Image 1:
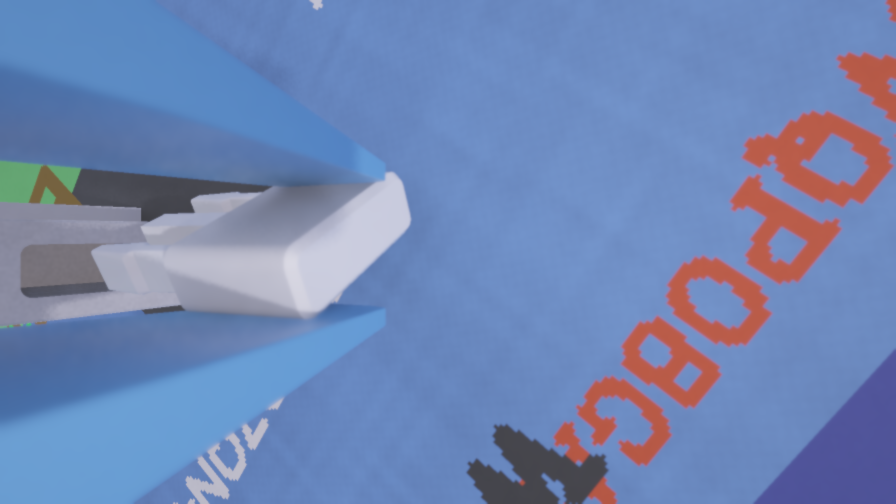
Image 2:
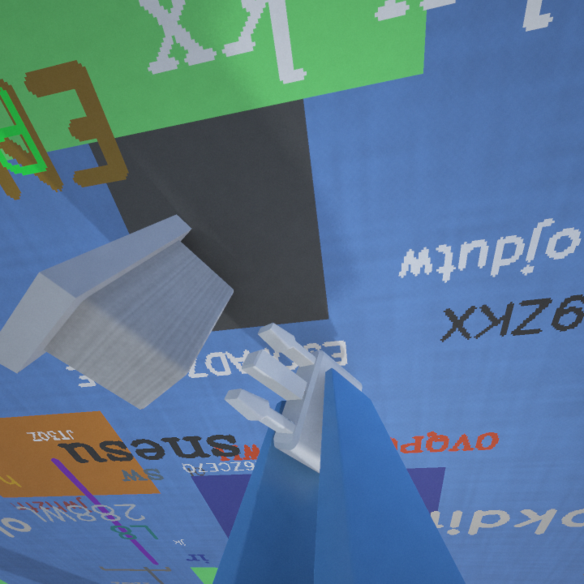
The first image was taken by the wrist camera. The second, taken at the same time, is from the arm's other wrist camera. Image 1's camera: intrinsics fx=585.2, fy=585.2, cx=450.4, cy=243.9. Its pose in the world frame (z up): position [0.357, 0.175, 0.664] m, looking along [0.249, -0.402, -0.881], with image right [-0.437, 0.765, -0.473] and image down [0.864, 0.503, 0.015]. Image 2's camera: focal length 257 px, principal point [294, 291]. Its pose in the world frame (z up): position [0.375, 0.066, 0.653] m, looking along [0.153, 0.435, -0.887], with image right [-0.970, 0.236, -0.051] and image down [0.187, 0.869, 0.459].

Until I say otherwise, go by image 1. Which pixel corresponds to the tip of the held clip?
[158, 239]
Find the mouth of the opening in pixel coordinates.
[105, 267]
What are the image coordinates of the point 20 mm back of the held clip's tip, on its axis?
[259, 238]
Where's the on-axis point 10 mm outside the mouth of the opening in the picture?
[144, 270]
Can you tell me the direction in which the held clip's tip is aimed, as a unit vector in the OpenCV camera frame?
[-0.90, 0.00, 0.43]
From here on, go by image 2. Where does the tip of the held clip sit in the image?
[250, 358]
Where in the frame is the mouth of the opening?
[196, 339]
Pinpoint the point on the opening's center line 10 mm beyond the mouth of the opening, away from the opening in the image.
[229, 364]
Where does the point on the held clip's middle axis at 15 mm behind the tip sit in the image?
[293, 389]
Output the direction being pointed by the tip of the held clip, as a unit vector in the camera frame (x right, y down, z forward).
[-0.69, -0.63, -0.35]
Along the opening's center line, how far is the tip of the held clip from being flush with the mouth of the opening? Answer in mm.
12.4 mm
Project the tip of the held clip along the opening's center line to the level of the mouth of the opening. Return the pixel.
[211, 326]
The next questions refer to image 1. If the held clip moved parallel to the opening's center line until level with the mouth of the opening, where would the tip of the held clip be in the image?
[109, 237]
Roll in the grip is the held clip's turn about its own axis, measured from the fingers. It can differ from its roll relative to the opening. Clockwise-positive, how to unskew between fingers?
+26°
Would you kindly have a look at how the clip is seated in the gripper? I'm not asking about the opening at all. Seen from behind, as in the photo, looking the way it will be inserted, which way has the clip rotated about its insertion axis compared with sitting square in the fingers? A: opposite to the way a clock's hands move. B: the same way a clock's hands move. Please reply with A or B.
A
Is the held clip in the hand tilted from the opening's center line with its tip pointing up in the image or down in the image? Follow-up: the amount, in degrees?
2° down
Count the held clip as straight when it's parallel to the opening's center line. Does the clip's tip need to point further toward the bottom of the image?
No
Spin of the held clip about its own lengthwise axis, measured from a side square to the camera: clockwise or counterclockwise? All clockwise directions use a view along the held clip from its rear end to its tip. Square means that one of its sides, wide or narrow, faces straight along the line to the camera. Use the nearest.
Counterclockwise
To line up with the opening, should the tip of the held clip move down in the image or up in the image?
Down
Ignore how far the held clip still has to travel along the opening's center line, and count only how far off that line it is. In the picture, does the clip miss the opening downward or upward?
It misses upward in the picture.
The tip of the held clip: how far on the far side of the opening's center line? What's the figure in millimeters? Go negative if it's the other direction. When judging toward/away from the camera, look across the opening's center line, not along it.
0.3
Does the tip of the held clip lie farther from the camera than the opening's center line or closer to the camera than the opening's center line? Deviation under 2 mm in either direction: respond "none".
none
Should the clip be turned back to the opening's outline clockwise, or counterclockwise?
clockwise
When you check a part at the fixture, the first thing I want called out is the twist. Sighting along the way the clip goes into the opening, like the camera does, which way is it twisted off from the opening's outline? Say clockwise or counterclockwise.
counterclockwise
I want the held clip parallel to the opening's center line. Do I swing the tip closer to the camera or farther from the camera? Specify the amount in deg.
3° farther
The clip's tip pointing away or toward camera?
toward
